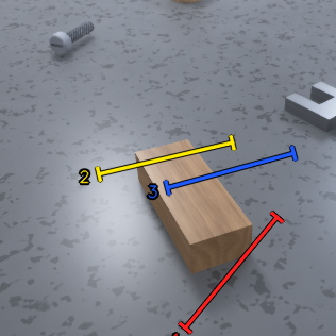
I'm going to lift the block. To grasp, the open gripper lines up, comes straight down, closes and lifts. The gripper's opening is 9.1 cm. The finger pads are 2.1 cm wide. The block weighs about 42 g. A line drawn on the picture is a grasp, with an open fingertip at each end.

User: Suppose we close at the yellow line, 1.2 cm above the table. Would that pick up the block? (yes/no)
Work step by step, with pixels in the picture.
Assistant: Open fingertips: [98, 174] and [232, 142]
Way in: clear.
The fingers overlap it by 1.0 cm from their tips.
Width at the pads: 3.5 cm
Once gripped, the pads press on it head-on.
Weight: about 42 g
Center of mass: [189, 200], 4.2 cm horizontally from the middle of where it's gripped
The pads can hold that.
Answer: yes
